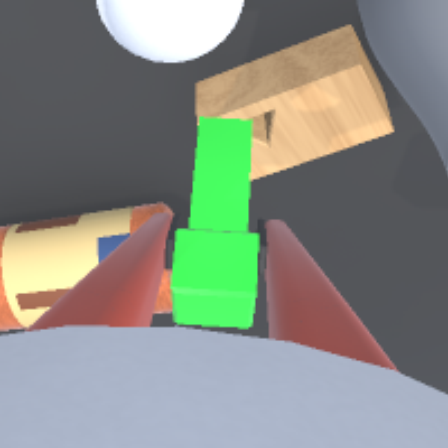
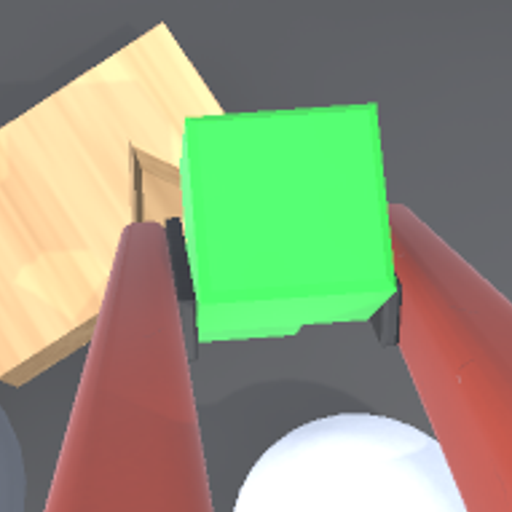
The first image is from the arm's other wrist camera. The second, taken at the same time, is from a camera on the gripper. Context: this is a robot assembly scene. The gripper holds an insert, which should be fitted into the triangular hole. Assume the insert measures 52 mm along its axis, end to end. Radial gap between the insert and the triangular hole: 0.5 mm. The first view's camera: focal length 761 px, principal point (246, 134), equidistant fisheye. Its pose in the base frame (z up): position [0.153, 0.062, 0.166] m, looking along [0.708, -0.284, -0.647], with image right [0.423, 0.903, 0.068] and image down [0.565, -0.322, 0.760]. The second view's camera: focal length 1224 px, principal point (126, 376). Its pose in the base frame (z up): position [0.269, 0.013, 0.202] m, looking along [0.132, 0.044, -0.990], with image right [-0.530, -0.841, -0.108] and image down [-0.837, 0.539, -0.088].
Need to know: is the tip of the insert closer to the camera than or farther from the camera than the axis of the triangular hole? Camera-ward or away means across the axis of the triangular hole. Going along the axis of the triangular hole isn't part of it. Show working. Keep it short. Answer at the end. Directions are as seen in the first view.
The first view: tip at (225, 127), triangular hole at (255, 128)
The second view: tip at (242, 310), triangular hole at (163, 191)
Let g be the gap along the axis, d the offset away from the first view's camera, and s the offset to the right in the first view
s ≈ -8.3 mm
In the first view it looks -1.0 mm out along the axis: 0.76 g + 0.65 d + 0.02 s = -1.0
In the second view it looks -18.6 mm out along the axis: 0.25 g + 0.96 d + 0.13 s = -18.6
Solving: g = 18.7 mm, d = -23.1 mm
So: closer
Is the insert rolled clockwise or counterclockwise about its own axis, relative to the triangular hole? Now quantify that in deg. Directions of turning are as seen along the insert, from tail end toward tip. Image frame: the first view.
clockwise, 28 degrees
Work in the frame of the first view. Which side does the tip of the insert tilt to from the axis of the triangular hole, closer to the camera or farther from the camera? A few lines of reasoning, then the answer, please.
If it were straight, the insert would be seen about 49° from end-on
It's seen about 52° from end-on
Its tail end leans 52 - 49 = 3° farther from the camera, so its tip points closer to the camera
So: closer
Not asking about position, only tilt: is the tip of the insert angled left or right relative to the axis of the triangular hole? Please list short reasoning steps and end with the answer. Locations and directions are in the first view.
Tip at (225, 127)
50 mm back along its center line: (213, 302)
If it were straight, that would be at (237, 297)
The difference has a component of 24.4 px left
At about 4.46 px/mm, that's 24.4 / 4.46 = 5.5 mm
Its tail end leans asin(5.5 / 50) = 6° that way, so its tip points right
So: right
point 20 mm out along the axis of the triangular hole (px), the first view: (260, 181)
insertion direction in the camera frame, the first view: [-0.07, -0.76, 0.65]
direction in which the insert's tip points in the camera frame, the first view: [0.04, -0.79, 0.61]
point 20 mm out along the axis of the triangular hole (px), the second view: (152, 157)
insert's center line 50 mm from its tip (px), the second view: (287, 206)
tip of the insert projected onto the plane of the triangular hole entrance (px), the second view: (244, 327)
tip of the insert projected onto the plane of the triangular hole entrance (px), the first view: (222, 77)
